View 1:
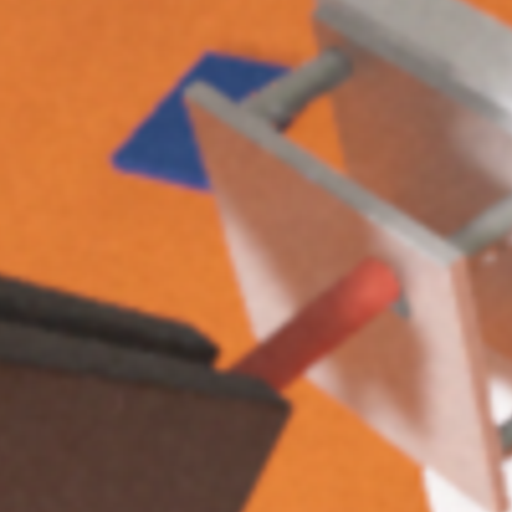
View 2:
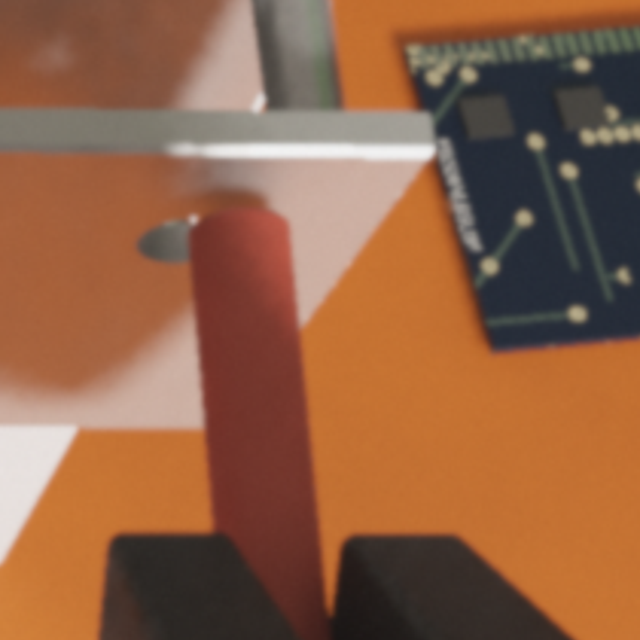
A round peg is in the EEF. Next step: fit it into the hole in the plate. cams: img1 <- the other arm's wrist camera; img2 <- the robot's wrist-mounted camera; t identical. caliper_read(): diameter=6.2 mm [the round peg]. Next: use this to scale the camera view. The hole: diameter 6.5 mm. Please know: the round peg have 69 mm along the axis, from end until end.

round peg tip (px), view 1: (385, 275)
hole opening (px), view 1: (395, 296)
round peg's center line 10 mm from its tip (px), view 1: (322, 325)
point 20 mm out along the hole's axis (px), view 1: (266, 386)
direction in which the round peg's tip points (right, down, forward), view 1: [0.72, -0.60, 0.33]
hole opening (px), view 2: (186, 241)
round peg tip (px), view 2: (237, 223)
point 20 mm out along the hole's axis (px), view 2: (218, 527)
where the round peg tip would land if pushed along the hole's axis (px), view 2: (234, 200)
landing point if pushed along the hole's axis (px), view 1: (395, 268)
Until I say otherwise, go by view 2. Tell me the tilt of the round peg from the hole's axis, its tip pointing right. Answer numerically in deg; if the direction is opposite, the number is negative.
1.4
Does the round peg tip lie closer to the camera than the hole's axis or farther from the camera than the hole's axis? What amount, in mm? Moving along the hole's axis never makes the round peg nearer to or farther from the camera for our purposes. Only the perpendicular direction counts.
4.9 mm closer
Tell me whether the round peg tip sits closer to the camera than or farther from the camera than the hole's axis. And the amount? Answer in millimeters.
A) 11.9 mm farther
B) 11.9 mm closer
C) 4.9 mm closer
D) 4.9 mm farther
C
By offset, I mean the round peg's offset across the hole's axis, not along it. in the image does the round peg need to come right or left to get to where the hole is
left
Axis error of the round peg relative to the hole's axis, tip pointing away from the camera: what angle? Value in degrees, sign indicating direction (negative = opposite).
-5.0
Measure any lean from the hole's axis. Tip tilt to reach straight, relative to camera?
5.0° away from the camera.
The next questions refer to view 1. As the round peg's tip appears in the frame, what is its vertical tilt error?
Tip tilted up
